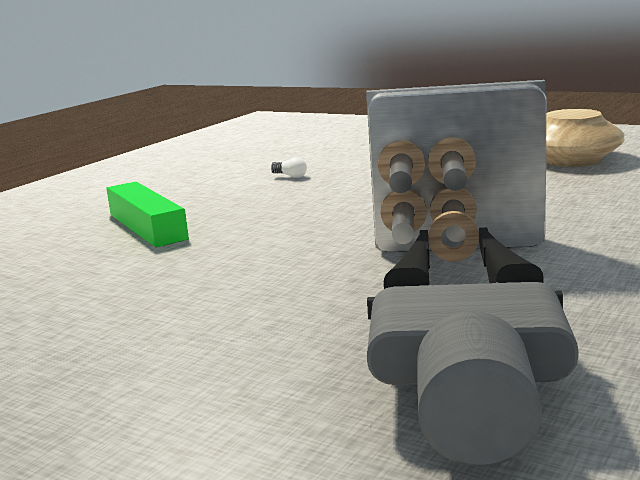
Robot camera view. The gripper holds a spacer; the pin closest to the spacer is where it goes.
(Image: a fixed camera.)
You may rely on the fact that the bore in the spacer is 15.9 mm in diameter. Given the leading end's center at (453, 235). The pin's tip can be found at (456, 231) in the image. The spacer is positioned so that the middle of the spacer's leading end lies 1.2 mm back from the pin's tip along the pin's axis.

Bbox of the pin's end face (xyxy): [445, 220, 468, 242]
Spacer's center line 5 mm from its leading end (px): (453, 237)
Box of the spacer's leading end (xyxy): [428, 211, 478, 259]
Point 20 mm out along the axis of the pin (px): (458, 241)
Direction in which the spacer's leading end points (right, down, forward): [0.07, -0.27, 0.96]
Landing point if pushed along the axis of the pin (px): (452, 234)
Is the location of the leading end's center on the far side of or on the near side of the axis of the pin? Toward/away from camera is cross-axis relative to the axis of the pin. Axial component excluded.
Far side
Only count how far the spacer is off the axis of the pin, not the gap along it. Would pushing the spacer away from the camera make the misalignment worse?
Yes
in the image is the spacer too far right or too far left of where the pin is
too far left
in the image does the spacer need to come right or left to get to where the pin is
right
